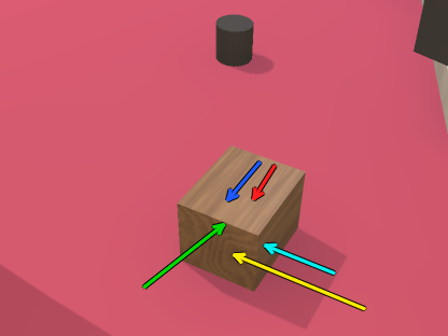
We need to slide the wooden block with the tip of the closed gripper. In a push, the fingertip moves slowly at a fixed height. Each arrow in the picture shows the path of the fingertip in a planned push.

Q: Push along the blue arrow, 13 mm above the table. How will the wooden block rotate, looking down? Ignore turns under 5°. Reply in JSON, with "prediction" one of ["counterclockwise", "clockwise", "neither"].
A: {"prediction": "counterclockwise"}
